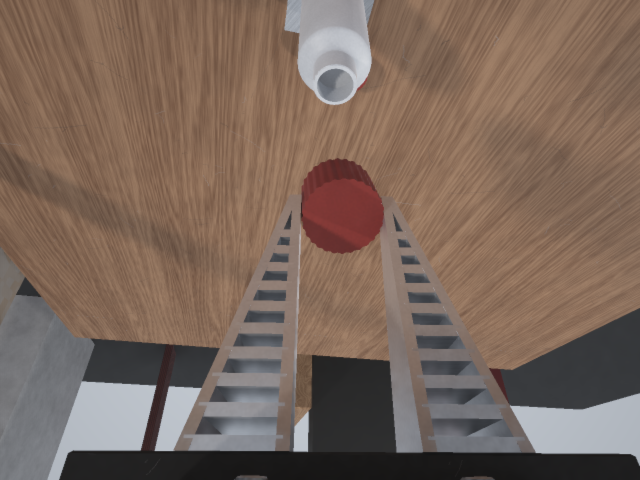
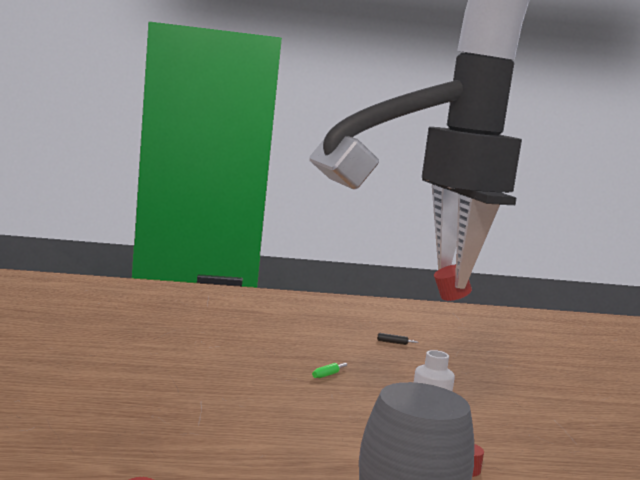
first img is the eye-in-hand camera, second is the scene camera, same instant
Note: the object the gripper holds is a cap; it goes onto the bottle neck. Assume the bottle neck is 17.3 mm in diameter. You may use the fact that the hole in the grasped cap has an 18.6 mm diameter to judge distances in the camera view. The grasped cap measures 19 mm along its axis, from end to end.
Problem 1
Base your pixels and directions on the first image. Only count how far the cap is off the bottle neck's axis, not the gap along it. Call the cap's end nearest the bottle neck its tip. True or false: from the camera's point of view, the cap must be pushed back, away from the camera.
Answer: False
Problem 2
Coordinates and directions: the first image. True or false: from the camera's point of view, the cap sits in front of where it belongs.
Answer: False
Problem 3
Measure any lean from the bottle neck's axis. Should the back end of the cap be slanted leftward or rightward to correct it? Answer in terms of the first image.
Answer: It should be slanted leftward.
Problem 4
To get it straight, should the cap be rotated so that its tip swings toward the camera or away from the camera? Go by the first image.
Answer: Toward the camera
